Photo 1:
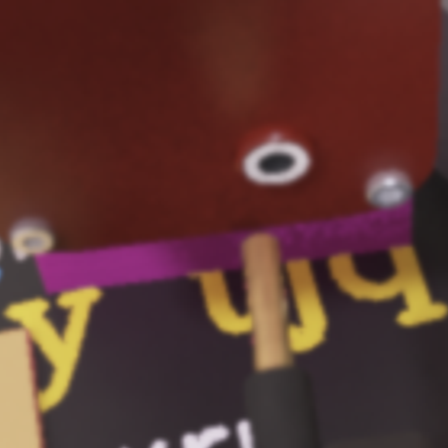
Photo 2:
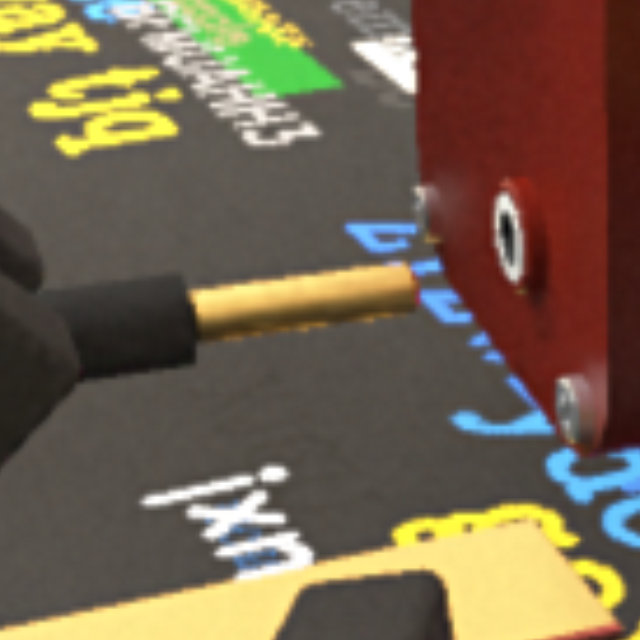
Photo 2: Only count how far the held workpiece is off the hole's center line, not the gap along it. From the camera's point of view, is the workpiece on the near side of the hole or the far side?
The far side.
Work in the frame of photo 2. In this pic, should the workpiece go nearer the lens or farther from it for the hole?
Nearer
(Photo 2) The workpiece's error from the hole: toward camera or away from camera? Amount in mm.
Away from camera, 4.3 mm.
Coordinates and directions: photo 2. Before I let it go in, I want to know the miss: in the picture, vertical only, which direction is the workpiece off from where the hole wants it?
Down
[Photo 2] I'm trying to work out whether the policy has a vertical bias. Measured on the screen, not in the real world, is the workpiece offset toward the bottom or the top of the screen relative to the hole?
Bottom
